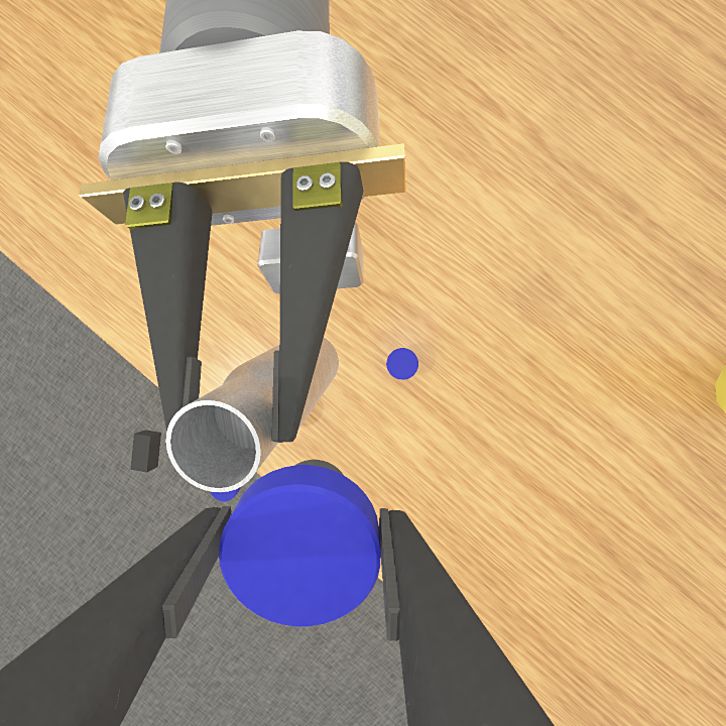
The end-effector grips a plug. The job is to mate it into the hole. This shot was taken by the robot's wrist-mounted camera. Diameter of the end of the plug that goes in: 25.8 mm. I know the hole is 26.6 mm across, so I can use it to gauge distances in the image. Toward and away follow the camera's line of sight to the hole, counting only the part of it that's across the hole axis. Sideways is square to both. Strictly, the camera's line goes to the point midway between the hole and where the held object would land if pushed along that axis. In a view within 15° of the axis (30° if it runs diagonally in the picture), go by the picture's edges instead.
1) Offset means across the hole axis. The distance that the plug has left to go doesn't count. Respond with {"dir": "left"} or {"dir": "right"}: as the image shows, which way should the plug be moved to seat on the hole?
{"dir": "left"}
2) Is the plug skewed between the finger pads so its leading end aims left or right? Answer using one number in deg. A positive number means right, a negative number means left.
0.0
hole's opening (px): [212, 447]
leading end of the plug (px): [314, 490]
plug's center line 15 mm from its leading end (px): [308, 521]
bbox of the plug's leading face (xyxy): [281, 459, 348, 520]
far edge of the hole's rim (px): [191, 479]
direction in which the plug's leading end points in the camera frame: [-0.01, -0.21, 0.98]
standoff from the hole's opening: 1 mm
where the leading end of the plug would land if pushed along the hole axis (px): [315, 488]
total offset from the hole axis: 33 mm
